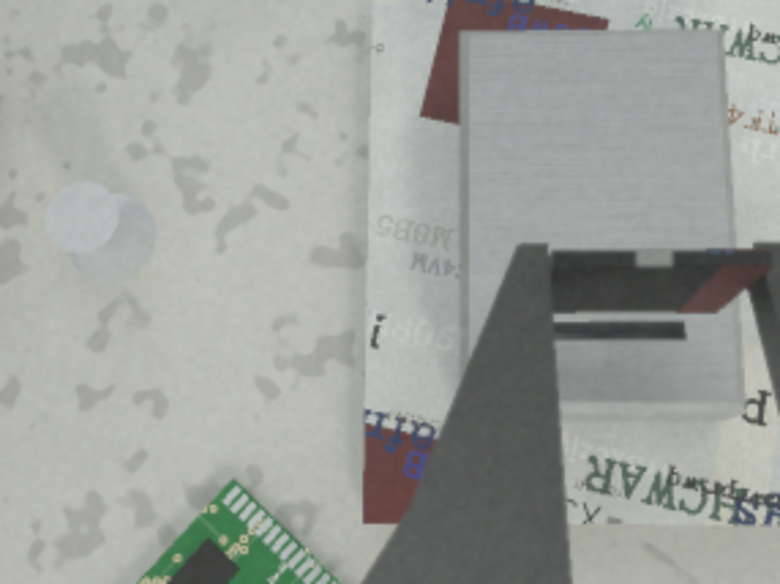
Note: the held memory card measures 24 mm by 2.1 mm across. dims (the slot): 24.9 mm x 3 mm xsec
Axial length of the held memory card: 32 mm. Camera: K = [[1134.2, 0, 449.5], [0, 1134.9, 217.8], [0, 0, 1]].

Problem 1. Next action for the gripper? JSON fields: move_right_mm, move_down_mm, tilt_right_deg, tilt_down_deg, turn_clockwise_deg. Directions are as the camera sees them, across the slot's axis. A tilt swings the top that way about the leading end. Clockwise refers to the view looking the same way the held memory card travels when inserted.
{"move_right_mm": -0.4, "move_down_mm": -0.2, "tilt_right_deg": 0, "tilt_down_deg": 0, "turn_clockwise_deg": 0}
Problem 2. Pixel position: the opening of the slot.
[606, 330]
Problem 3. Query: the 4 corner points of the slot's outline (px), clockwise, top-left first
[526, 321], [684, 320], [685, 339], [527, 340]
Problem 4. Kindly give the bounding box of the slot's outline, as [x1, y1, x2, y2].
[526, 320, 685, 340]
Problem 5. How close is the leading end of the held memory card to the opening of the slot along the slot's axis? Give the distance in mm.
Hard to tell when looking along the axis: roughly 10 to 29 mm. A look from the side would help.
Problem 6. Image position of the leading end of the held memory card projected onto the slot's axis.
[624, 305]
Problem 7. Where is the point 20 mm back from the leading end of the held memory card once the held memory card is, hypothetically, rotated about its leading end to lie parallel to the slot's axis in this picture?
[647, 279]
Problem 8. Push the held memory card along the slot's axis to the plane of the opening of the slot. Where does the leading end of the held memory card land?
[608, 331]
